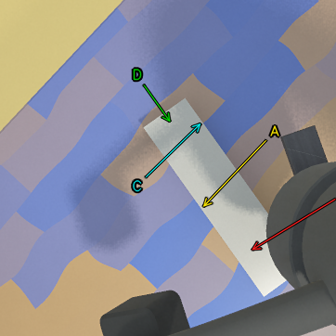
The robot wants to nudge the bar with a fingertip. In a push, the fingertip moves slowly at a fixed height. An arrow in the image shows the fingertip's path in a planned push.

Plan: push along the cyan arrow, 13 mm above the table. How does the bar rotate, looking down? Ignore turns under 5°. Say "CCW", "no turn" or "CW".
CW
